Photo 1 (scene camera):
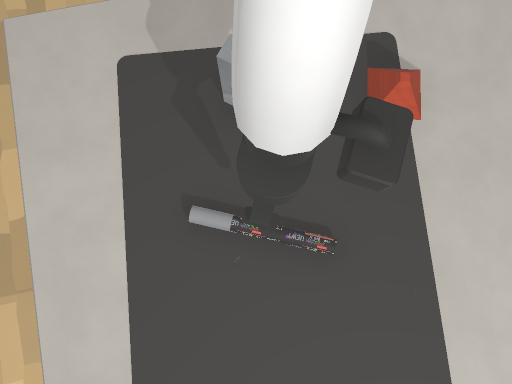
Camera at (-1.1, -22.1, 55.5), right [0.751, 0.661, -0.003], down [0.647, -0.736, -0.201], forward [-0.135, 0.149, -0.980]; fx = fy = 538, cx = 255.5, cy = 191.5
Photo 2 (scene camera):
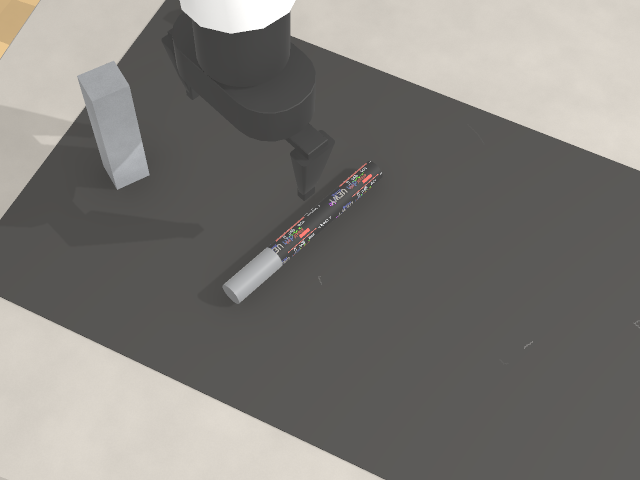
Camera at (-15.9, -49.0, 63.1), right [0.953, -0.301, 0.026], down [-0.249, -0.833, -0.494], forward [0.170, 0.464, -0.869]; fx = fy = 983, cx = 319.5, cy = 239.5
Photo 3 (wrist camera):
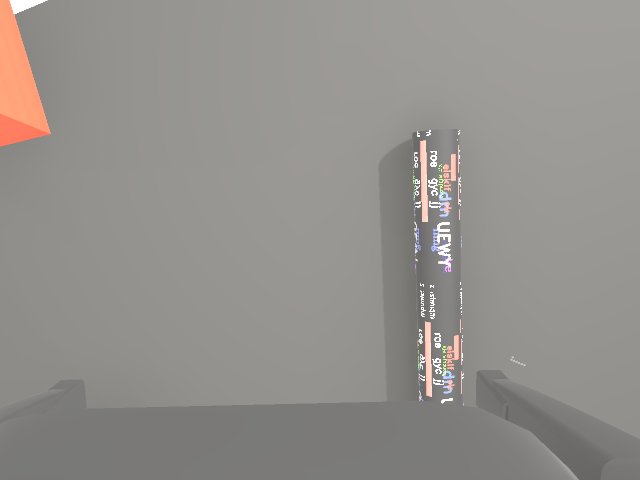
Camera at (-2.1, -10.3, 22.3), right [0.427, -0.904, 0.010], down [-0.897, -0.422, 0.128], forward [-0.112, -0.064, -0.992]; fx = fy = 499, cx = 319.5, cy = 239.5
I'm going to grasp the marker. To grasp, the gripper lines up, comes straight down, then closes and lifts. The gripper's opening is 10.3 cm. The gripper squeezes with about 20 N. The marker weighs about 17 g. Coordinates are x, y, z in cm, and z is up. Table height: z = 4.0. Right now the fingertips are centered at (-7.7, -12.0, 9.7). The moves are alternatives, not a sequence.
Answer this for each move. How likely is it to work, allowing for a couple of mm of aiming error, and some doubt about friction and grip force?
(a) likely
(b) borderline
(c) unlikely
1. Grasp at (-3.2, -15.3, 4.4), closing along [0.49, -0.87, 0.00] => a
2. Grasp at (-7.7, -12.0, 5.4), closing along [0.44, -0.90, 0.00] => c
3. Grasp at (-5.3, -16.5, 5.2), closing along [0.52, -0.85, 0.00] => b
